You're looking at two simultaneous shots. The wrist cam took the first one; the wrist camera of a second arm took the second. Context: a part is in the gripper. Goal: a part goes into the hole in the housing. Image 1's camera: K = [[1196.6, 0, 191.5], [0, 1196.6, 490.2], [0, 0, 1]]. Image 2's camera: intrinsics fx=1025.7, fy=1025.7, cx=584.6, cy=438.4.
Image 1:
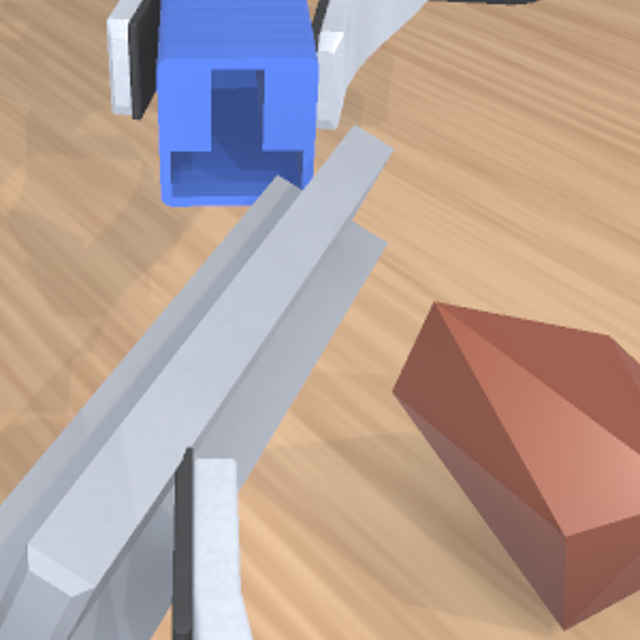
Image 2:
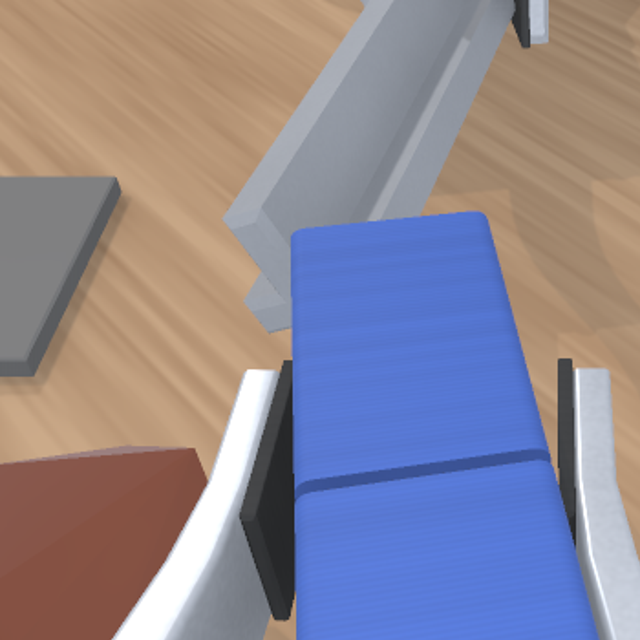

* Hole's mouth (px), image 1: [237, 135]
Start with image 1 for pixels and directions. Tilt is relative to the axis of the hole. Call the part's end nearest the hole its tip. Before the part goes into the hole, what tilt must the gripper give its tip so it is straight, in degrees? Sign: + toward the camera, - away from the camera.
+7°
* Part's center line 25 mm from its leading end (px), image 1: [290, 263]
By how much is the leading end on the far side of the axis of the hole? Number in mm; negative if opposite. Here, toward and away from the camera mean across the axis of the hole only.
4.8
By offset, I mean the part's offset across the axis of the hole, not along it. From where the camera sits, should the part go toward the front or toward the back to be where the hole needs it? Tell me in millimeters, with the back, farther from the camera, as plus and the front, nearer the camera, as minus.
-4.8 mm
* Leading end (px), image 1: [345, 187]
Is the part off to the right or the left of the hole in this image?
The right
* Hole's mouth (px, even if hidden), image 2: [400, 299]
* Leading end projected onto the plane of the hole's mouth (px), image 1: [338, 149]
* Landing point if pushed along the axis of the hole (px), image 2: [280, 330]
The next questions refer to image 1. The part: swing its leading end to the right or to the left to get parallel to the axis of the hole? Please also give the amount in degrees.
21° left
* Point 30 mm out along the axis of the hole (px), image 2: [383, 178]
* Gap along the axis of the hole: 12.0 mm
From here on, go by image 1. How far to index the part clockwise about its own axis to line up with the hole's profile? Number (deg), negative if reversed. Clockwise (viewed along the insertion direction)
-24
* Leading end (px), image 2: [279, 275]
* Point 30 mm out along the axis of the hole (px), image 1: [242, 237]
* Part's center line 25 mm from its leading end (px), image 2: [340, 170]
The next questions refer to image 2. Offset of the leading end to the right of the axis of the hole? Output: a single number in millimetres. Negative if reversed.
-15.0
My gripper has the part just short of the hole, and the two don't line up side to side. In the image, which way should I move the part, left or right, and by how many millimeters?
Right, 15.0 mm
